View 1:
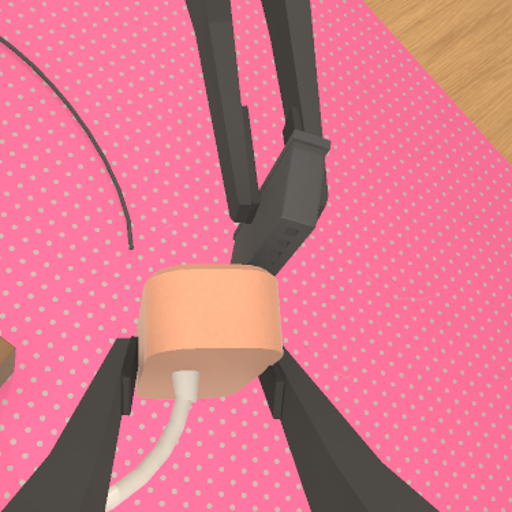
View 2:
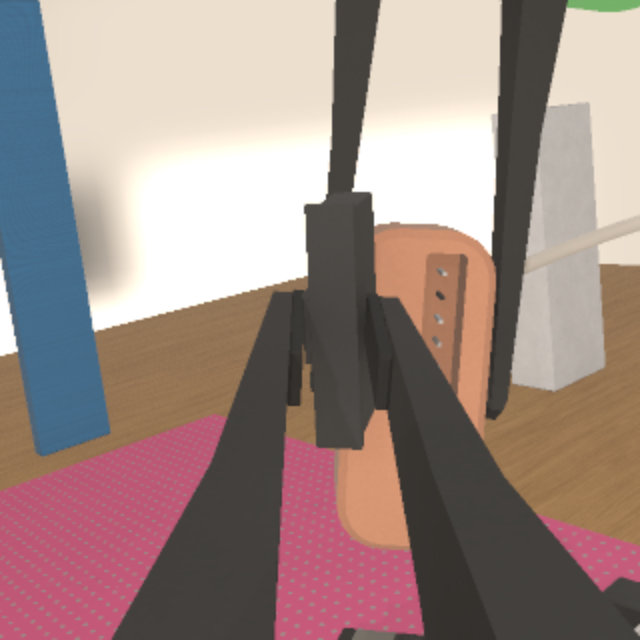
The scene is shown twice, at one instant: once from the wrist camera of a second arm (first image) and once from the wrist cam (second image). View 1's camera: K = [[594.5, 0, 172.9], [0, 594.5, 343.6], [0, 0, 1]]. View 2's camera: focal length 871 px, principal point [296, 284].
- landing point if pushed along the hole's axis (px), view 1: [264, 283]
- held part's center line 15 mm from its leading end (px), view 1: [273, 206]
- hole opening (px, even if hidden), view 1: [182, 299]
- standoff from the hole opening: 3.3 mm
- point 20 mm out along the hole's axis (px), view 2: [460, 388]
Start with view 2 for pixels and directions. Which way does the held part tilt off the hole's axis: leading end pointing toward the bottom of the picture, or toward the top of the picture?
up
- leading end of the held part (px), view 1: [263, 268]
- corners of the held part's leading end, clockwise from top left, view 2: [333, 192], [373, 191], [379, 401], [342, 399]
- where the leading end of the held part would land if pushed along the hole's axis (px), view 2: [355, 296]
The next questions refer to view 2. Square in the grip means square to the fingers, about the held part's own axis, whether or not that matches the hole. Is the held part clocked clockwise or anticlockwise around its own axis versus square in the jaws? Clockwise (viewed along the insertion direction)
anticlockwise
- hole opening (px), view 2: [439, 358]
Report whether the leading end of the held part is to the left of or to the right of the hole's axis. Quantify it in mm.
left, 14.8 mm
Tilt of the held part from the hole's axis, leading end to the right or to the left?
right
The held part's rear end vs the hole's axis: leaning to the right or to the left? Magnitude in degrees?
left, 14 degrees
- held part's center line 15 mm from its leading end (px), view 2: [338, 324]
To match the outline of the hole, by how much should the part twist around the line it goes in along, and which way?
Clockwise, 5°.
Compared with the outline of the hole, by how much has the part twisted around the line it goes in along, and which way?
Anticlockwise, 5°.
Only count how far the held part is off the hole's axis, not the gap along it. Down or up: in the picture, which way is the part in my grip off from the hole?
up
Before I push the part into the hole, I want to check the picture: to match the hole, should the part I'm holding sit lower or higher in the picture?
lower
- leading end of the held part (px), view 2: [357, 299]
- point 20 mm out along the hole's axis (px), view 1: [179, 214]
